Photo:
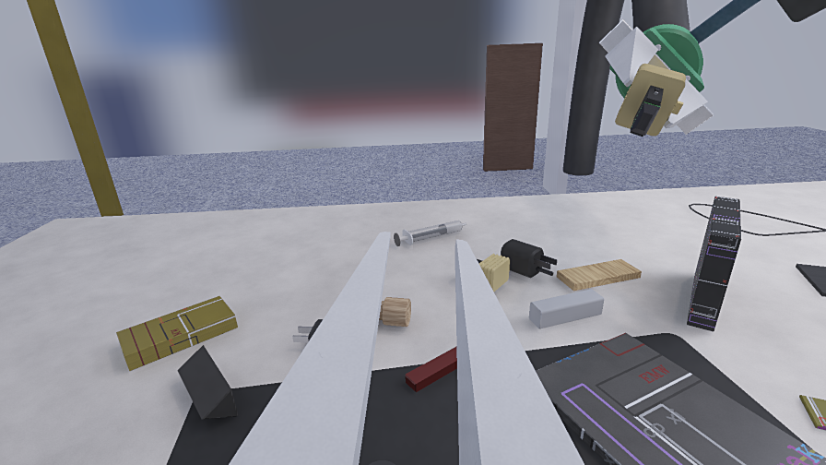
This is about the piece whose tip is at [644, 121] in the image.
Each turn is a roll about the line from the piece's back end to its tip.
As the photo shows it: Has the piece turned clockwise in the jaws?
no
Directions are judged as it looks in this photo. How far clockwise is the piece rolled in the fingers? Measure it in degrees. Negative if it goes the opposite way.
-27
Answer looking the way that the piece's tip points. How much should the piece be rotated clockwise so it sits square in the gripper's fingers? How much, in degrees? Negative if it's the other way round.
-27
